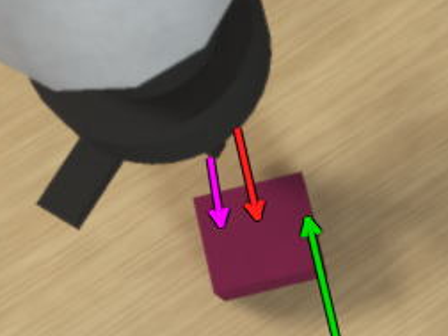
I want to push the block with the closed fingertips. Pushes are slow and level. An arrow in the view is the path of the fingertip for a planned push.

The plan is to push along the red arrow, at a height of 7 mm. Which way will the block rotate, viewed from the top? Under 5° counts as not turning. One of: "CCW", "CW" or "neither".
neither

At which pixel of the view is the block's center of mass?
(262, 238)

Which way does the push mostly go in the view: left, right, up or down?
down
